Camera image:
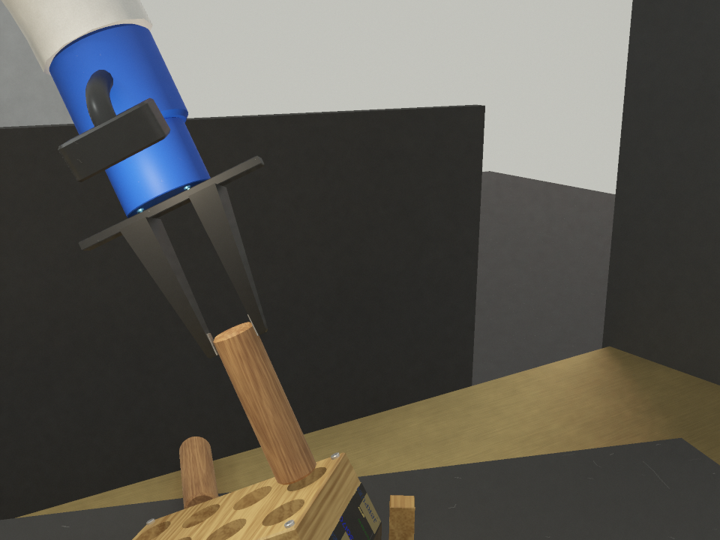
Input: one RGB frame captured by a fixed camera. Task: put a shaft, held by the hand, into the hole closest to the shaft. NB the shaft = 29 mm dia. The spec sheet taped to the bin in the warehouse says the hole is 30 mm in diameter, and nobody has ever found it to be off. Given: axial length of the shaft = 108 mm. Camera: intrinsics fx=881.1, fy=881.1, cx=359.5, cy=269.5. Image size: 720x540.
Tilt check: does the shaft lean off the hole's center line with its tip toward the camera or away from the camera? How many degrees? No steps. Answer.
Away, 2°

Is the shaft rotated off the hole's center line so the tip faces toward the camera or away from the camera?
Away

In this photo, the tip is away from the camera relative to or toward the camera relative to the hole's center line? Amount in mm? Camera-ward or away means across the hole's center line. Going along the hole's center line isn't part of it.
Unclear from this view: probably between 12.0 mm toward and 2.0 mm toward. I'd look again from closer, or from another side.
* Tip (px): (297, 474)
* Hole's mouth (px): (306, 478)
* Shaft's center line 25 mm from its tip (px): (283, 442)
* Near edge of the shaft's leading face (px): (300, 480)
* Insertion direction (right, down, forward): [0.44, 0.89, 0.11]
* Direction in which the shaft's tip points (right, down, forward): [0.39, 0.91, 0.14]
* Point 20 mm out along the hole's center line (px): (293, 453)

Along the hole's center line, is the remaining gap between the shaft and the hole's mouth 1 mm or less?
No
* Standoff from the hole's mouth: 7.2 mm
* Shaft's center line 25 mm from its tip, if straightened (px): (281, 442)
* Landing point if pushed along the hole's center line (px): (302, 484)
